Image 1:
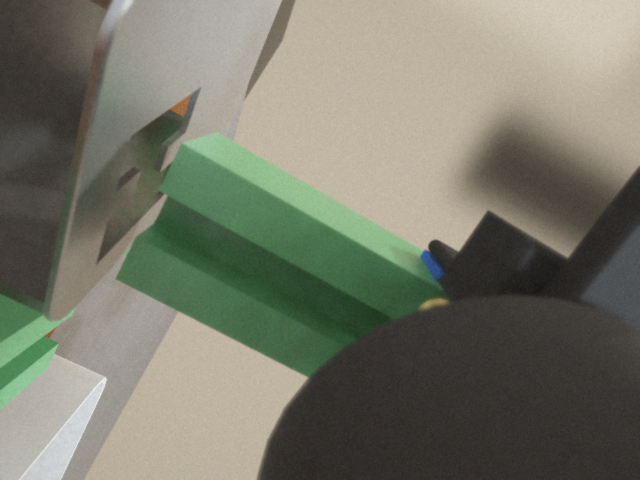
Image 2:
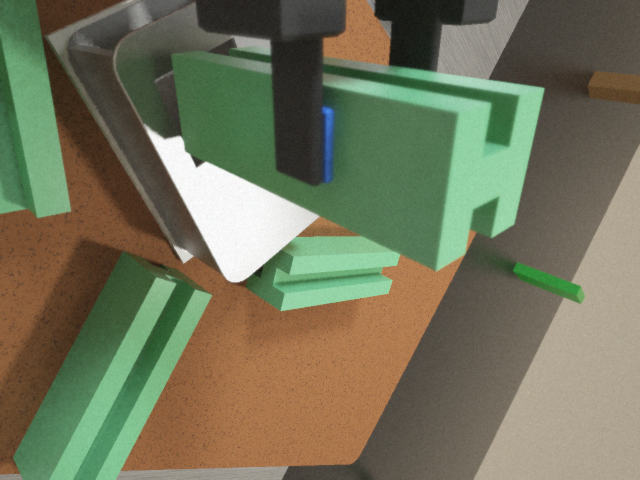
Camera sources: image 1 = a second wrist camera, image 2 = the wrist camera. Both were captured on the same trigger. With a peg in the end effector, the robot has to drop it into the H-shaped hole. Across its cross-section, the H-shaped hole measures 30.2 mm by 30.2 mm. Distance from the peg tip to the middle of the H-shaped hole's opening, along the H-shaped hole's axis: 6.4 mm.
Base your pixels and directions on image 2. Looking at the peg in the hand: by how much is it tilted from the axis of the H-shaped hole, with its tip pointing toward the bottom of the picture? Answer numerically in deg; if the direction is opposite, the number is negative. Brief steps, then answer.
Tip at [219, 98]
50 mm back along its center line: [334, 132]
If it were straight, that would be at [338, 128]
The difference has a component of 4.9 px toward the bottom of the picture
At about 4.37 px/mm, that's 4.9 / 4.37 = 1.1 mm
Its rear end leans asin(1.1 / 50) = 1° that way, so its tip points toward the top of the picture
Answer: -1
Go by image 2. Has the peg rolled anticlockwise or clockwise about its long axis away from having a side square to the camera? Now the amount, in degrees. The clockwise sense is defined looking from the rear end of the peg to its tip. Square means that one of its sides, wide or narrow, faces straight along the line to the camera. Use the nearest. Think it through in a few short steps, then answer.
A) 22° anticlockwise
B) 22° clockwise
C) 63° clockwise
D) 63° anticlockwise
Across its tip, its midline runs from [215, 49] to [224, 142]
Square to the camera, that would run from [230, 51] to [209, 143]
So it's rolled about 22° anticlockwise
Answer: A
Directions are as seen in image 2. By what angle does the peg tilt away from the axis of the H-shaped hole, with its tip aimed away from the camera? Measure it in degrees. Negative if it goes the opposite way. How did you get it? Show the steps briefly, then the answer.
Tip at [219, 98]
50 mm back along its center line: [334, 132]
If it were straight, that would be at [338, 128]
The difference has a component of 3.7 px nearer to the camera
At about 2.84 px/mm, that's 3.7 / 2.84 = 1.3 mm
Its rear end leans asin(1.3 / 50) = 1° that way, so its tip points further from the camera
Answer: 1
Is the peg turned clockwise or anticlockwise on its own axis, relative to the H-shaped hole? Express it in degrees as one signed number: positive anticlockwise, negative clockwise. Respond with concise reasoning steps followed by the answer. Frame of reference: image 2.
Across its tip, its midline runs from [215, 49] to [224, 142]
Matched to the H-shaped hole, that would run from [201, 53] to [235, 138]
So it's rolled about 19° clockwise
Answer: -19
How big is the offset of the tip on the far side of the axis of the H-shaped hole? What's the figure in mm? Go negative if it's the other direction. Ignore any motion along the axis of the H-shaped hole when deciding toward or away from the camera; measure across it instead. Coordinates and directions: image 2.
-2.9
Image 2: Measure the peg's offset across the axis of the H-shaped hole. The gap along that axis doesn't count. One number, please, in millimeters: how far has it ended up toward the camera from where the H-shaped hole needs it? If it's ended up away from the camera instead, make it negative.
+2.9 mm
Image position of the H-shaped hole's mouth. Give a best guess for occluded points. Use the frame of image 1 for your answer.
[151, 171]
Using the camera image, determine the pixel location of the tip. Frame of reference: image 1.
[171, 197]
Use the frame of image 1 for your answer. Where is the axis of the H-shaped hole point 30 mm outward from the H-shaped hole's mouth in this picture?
[282, 239]
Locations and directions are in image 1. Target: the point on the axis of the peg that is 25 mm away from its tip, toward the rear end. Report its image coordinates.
[281, 257]
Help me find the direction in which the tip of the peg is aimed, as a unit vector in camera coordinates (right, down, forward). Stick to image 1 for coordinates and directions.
[-0.86, -0.48, -0.14]
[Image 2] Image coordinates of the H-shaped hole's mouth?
[214, 104]
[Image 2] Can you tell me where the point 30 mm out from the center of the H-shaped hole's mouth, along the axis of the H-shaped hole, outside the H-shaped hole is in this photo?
[274, 120]
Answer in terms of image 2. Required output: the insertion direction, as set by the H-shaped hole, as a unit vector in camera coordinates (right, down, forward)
[-0.70, -0.33, 0.64]
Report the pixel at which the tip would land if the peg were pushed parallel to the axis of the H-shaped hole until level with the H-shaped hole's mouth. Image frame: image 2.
[208, 95]
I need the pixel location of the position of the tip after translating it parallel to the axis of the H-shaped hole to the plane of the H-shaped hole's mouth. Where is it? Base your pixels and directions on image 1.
[141, 182]
